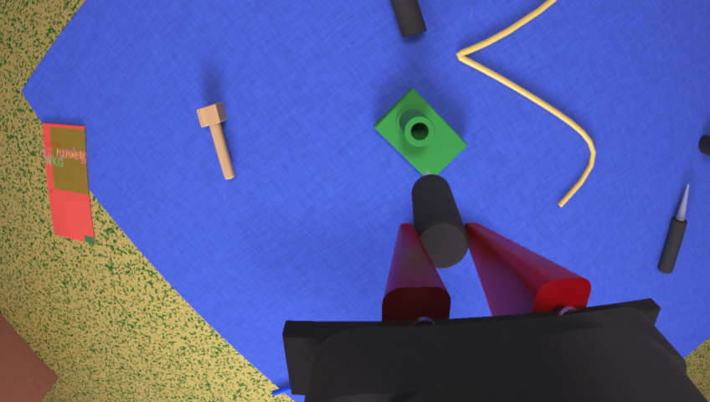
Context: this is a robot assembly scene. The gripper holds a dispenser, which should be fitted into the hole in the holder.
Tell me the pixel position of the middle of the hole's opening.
(419, 131)

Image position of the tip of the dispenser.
(426, 171)

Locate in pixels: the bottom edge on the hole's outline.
(419, 140)

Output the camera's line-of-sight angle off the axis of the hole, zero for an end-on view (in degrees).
13 deg

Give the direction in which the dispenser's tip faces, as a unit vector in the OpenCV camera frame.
[0.10, -0.33, 0.94]

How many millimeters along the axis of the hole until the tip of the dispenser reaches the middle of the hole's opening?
Unclear from nearly end-on: roughly 26 to 54 mm. A look from the side would settle it.

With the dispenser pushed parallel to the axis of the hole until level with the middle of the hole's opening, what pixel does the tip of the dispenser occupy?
(419, 158)

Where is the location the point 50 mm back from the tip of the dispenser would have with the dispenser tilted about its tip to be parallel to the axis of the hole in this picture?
(442, 199)

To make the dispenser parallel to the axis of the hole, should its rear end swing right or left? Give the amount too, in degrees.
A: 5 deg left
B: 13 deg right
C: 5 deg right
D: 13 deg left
C

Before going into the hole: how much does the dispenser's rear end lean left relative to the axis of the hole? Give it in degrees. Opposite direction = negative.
5

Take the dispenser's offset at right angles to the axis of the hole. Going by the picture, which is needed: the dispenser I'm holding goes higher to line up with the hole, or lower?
higher
